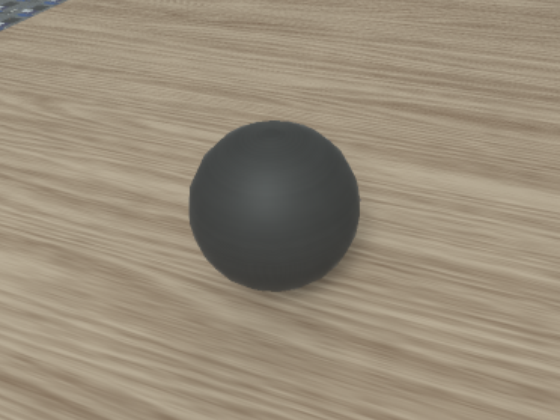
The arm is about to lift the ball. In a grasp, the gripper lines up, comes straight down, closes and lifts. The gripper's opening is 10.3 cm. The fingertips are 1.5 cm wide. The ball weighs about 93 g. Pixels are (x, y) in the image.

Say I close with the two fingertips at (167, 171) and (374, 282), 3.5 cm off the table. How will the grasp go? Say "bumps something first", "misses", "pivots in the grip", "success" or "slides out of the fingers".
success
